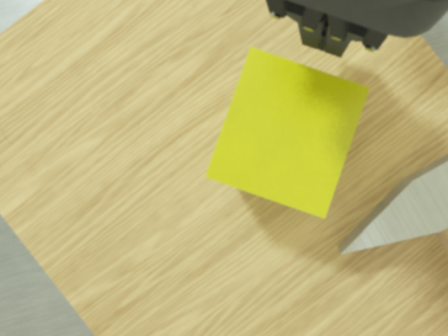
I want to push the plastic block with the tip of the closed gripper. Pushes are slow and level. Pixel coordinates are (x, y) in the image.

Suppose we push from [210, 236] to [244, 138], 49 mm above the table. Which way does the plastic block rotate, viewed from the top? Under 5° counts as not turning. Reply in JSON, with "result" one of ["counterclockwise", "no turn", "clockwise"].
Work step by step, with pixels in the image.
In the image, it goes mostly up.
The center of mass is at [289, 136].
The push's line passes left of the center of mass.
Pushing up, left of the center of mass, turns it clockwise.
Answer: {"result": "clockwise"}
